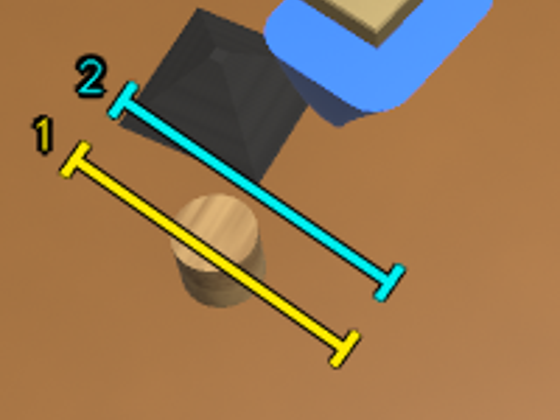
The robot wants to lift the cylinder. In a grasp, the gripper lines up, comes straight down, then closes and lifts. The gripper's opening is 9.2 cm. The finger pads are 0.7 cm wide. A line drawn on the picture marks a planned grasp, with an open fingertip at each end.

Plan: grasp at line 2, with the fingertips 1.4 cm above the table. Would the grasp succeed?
No.
